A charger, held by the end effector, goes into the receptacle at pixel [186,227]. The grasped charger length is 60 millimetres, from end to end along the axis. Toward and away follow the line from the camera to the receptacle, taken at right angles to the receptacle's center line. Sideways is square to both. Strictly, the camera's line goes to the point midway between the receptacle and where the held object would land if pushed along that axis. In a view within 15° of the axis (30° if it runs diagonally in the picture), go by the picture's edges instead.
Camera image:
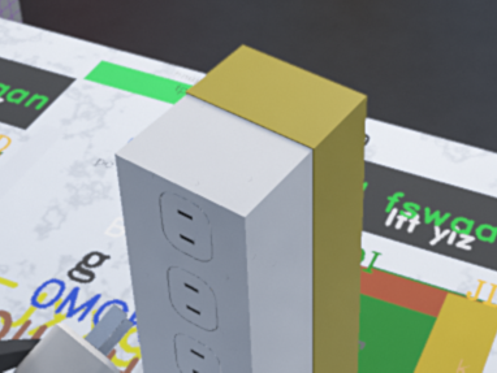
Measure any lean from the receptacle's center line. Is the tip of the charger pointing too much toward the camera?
Yes
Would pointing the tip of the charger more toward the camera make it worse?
Yes
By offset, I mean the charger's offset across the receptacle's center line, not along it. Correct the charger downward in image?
No
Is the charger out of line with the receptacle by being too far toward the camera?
No
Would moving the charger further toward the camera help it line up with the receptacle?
Yes
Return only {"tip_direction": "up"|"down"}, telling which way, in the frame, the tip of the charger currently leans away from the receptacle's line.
{"tip_direction": "up"}
